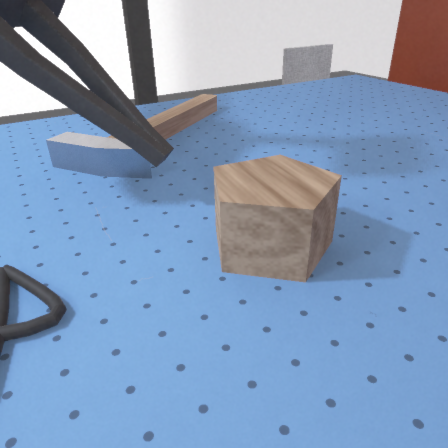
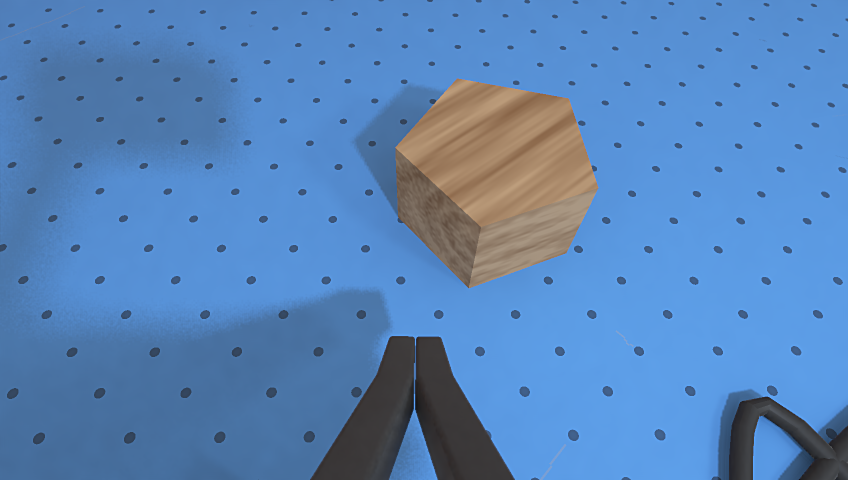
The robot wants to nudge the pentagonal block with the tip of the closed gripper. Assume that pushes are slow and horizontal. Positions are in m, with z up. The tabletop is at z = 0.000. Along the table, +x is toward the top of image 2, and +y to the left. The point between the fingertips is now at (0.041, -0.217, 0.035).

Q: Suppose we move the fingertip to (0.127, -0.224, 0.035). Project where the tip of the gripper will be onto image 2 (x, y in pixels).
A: (437, 126)

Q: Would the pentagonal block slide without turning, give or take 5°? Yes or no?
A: No

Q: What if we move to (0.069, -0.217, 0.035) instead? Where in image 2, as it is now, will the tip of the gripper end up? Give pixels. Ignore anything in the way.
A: (416, 264)

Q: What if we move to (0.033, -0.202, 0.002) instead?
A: (368, 415)
